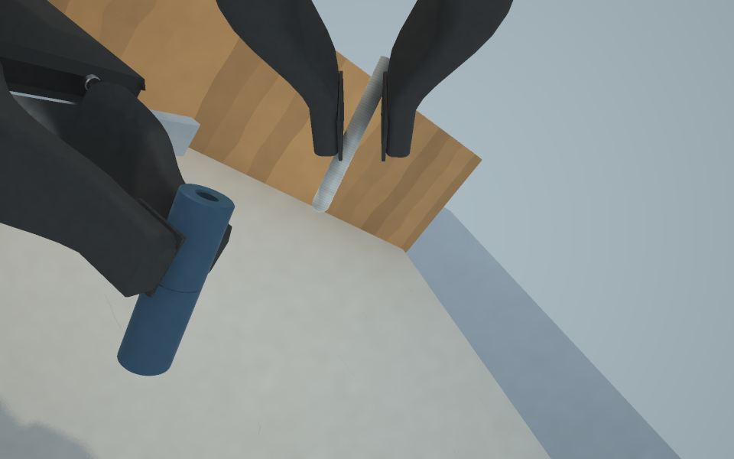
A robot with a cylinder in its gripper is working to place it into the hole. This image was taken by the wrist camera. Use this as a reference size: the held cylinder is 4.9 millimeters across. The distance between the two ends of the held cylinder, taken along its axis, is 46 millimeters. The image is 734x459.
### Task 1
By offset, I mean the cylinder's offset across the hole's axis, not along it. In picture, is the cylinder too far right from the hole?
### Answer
Yes
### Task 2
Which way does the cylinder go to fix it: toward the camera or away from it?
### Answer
Toward the camera, 18.8 mm.
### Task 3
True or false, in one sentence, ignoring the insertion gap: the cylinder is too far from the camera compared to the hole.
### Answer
True, it is too far from the camera.
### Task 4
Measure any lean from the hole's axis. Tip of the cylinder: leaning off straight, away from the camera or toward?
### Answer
Toward
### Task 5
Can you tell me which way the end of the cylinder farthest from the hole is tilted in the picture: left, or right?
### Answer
Right
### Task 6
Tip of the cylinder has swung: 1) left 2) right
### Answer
1
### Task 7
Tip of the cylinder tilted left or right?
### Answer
Left
